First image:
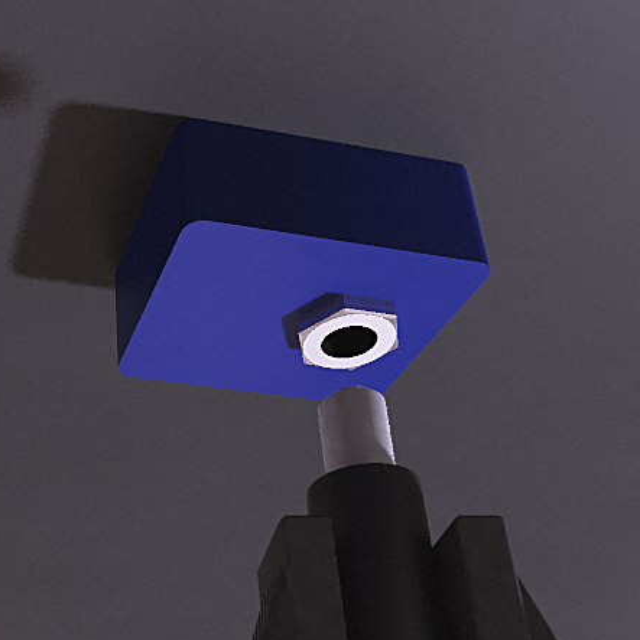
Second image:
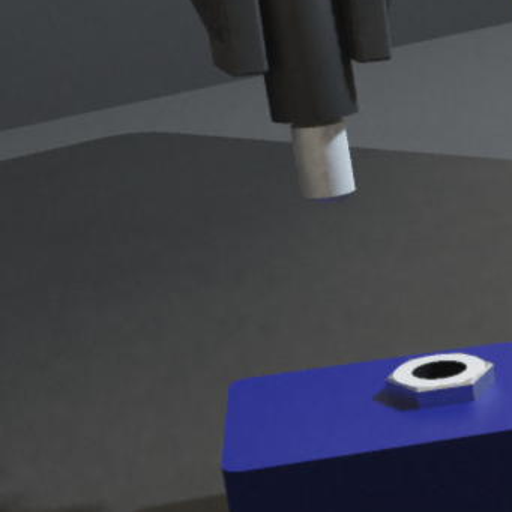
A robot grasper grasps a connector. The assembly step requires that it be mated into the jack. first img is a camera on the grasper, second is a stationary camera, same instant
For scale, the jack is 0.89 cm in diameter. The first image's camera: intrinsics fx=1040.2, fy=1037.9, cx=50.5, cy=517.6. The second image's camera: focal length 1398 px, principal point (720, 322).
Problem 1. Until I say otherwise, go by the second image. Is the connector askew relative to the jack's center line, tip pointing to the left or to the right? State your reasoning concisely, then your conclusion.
Tip at (329, 199)
30 mm back along its center line: (298, 15)
If it were straight, that would be at (304, 15)
The difference has a component of 5.6 px to the left
At about 6.54 px/mm, that's 5.6 / 6.54 = 0.9 mm
Its tail end leans asin(0.9 / 30) = 2° that way, so its tip points to the right
So: Right
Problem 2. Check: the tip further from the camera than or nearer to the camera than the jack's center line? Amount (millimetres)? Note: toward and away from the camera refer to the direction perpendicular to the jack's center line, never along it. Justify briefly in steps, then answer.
The second image: tip at (329, 199), jack at (439, 370)
The first image: tip at (350, 398), jack at (349, 342)
Let g be the gap along the axis, d the offset away from the second image's camera, and s the offset to the right in the second image
s ≈ -13.8 mm
In the second image it looks 30.1 mm out along the axis: 0.94 g + 0.34 d + 0.01 s = 30.1
In the first image it looks 7.3 mm out along the axis: 0.82 g - 0.48 d + 0.31 s = 7.3
Solving: g = 25.3 mm, d = 19.1 mm
So: 19.1 mm further
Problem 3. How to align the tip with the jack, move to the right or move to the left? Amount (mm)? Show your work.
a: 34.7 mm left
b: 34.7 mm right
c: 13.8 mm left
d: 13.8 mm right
Tip at (329, 199), jack at (439, 370)
Gap along the axis ≈ 25.2 mm
Pushed straight in, it lands at (349, 343)
Its miss has a component of 85.3 px to the left
Scale that way ≈ 6.2 px/mm
Offset = 85.3 / 6.2 = 13.8 mm
So: d
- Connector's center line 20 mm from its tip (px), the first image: (368, 534)
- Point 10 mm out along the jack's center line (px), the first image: (357, 394)
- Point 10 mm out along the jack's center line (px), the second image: (432, 310)
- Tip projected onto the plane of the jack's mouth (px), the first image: (327, 249)
